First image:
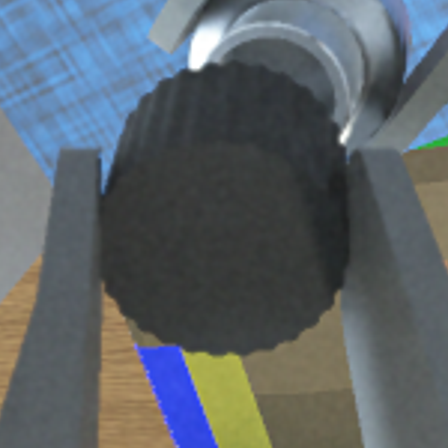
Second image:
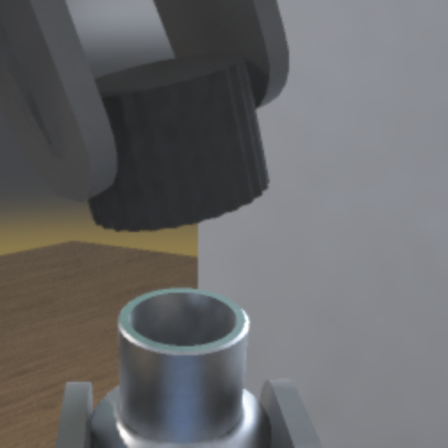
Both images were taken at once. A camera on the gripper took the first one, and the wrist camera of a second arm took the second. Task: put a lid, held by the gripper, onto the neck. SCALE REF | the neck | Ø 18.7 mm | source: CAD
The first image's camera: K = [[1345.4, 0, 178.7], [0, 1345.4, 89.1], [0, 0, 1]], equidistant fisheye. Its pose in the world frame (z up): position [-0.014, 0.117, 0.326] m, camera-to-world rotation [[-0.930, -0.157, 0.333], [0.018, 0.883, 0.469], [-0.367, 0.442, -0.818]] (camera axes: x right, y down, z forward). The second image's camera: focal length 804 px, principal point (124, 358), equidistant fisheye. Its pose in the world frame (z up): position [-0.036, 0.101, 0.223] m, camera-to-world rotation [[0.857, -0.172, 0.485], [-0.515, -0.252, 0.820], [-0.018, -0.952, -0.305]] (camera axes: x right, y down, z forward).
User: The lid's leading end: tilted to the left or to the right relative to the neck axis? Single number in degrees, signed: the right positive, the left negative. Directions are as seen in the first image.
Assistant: -7
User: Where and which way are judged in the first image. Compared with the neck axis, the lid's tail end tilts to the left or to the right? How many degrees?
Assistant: right, 7°
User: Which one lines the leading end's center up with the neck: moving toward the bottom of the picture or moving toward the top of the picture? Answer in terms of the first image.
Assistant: up
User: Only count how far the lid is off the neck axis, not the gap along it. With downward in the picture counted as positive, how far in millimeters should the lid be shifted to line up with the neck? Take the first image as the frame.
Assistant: -2.5 mm
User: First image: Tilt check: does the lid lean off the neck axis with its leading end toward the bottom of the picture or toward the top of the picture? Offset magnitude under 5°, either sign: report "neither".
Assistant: up
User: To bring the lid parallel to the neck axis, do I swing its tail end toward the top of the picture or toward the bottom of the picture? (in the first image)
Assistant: up
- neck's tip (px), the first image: (270, 101)
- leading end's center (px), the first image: (231, 165)
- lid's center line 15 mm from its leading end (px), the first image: (221, 241)
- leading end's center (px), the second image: (180, 197)
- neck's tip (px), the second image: (183, 317)
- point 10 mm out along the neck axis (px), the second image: (184, 254)
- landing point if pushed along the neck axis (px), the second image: (178, 308)
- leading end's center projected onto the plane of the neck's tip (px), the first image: (260, 121)
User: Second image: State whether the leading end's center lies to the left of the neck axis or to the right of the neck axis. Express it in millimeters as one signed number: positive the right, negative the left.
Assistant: -0.7
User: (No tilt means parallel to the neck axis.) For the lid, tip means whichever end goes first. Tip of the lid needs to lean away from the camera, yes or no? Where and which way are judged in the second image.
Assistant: Yes
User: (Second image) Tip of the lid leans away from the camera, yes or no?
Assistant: No
